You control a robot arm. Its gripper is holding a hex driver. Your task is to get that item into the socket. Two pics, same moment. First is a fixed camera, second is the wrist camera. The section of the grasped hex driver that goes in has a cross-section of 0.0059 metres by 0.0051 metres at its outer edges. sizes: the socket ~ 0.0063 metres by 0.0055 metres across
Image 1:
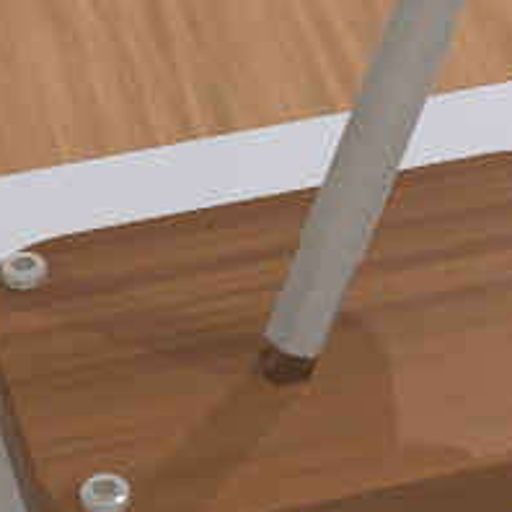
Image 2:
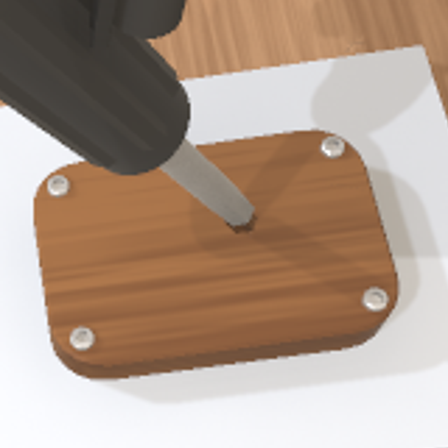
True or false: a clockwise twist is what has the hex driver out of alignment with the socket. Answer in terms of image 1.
True

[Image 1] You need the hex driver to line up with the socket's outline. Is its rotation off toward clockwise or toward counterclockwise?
It's off toward clockwise.

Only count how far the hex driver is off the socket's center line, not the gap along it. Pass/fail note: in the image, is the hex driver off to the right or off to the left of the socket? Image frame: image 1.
Off to the right

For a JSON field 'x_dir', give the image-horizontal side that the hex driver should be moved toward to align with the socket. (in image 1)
left

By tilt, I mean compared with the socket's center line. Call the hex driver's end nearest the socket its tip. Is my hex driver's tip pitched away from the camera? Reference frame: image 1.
No.

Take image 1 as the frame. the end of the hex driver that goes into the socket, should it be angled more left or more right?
right

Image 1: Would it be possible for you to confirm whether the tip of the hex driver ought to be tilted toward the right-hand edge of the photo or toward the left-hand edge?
It ought to be tilted toward the right-hand edge.

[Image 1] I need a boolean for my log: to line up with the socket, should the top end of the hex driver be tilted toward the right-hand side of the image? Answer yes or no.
no
